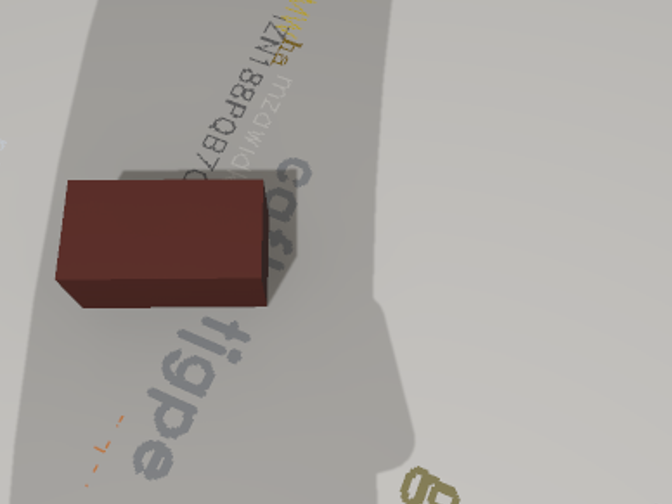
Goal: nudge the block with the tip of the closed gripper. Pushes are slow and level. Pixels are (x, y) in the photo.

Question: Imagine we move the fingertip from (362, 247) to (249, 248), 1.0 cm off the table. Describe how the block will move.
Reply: It slides along with almost no turn.
